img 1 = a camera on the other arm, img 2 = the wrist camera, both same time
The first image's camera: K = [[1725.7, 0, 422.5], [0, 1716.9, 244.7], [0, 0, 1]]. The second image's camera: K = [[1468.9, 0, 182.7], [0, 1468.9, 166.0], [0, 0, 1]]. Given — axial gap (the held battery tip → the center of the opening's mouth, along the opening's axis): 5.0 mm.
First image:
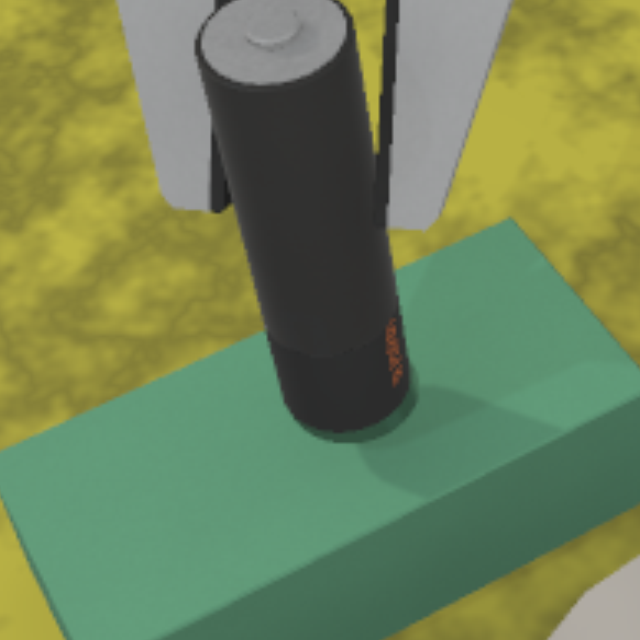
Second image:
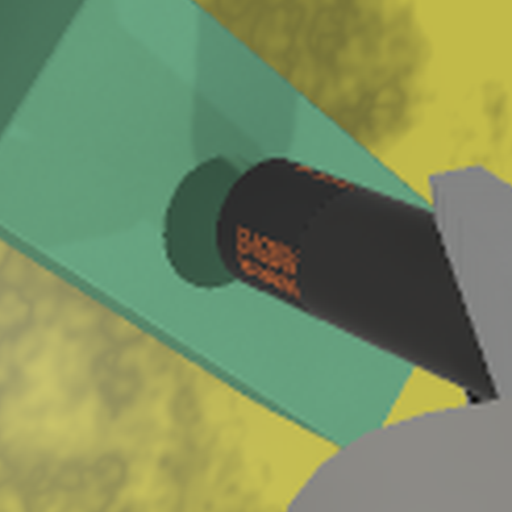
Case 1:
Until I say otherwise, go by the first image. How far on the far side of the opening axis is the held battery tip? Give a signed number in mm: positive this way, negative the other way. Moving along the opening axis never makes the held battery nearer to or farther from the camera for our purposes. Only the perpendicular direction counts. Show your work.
The first image: tip at [346, 382], opening at [352, 389]
The second image: tip at [266, 221], opening at [219, 222]
Let g be the gap along the axis, d the offset away from the first image's camera, and s the offset to the right in the first image
s ≈ -0.6 mm
In the first image it looks 0.9 mm out along the axis: 0.61 g + 0.79 d = 0.9
In the second image it looks 4.7 mm out along the axis: 0.63 g - 0.43 d - 0.65 s = 4.7
Solving: g = 5.0 mm, d = -2.7 mm
=> -2.7
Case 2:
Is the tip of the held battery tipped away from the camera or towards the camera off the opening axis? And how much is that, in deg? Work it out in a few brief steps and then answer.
If it were straight, the held battery would be seen about 38° from end-on
It's seen about 39° from end-on
Its tail end leans 39 - 38 = 1° away from the camera, so its tip points towards the camera
=> towards, 1°
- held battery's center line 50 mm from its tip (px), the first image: [273, 33]
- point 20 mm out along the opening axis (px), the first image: [336, 272]
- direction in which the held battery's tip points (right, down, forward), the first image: [0.09, 0.67, 0.73]
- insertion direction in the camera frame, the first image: [0.05, 0.67, 0.74]
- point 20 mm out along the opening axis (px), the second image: [337, 267]
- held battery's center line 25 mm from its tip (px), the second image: [429, 289]
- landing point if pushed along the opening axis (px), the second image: [239, 211]
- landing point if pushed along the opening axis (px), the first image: [350, 409]
